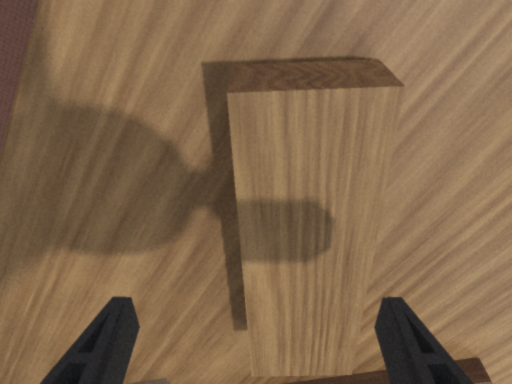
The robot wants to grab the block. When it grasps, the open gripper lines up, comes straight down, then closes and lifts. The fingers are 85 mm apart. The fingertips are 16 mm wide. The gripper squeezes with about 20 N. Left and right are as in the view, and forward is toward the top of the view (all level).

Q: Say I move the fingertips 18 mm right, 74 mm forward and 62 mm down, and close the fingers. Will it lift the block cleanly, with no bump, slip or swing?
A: No.

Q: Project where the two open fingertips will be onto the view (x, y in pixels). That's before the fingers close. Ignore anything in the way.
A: (193, 48) and (419, 48)
